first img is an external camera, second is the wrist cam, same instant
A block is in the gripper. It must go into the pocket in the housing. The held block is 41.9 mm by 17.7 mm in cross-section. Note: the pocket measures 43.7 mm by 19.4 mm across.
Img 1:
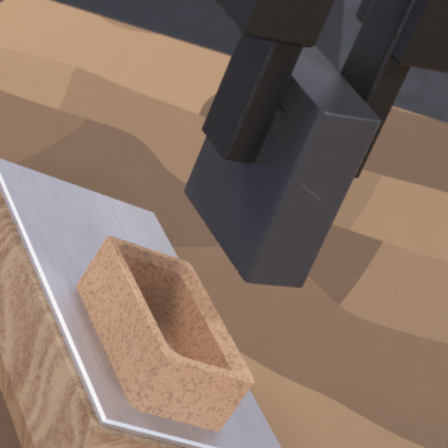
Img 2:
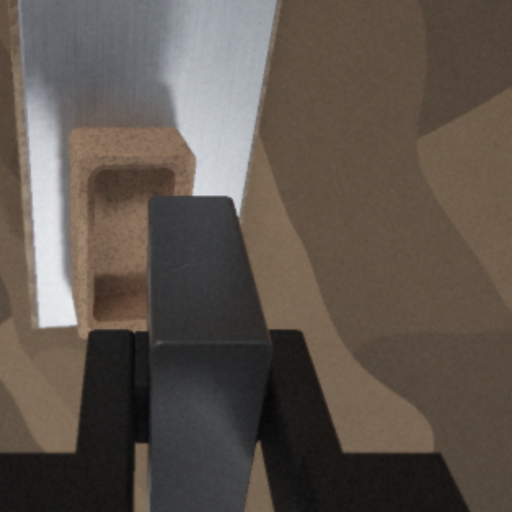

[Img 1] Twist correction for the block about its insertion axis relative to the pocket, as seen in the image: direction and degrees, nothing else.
clockwise 3°

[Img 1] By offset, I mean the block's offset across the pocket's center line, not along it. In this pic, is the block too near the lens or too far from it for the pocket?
Too far

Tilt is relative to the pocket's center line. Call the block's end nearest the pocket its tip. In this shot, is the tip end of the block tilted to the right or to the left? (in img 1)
It's tilted to the right.

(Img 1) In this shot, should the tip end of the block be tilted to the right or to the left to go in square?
It should be tilted to the left.

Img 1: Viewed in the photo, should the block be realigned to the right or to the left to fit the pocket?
Left

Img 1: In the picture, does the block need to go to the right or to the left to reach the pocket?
It needs to go to the left.

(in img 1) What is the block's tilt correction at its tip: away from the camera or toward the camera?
The tip needs 6° toward the camera.
